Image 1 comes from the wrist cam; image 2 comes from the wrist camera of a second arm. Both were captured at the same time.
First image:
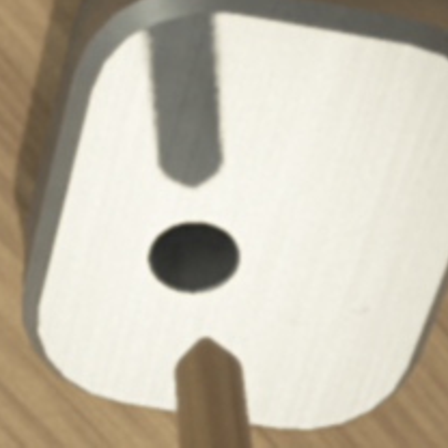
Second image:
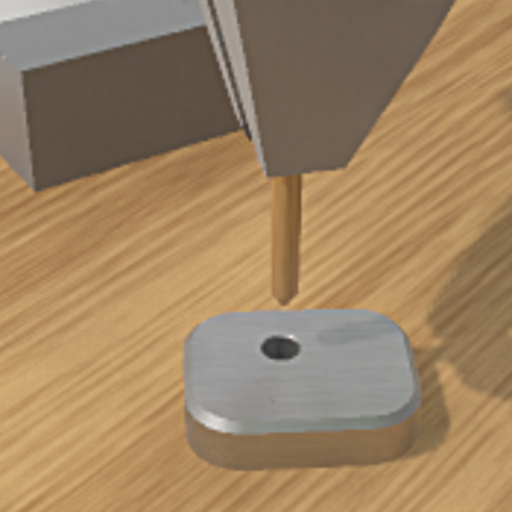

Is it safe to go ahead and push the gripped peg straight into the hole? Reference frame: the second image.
Yes. It's lined up and straight, so push it straight in.
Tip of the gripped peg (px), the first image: (205, 342)
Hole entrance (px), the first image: (194, 257)
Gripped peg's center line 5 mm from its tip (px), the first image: (210, 396)
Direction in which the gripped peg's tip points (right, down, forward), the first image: [0.04, -0.45, 0.89]
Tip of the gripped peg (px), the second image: (284, 304)
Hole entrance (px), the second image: (280, 347)
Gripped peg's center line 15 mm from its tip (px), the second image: (285, 226)
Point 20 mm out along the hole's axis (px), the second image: (283, 247)
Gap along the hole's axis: 9 mm
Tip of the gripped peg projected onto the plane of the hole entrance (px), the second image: (283, 348)
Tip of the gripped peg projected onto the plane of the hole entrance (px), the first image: (197, 254)
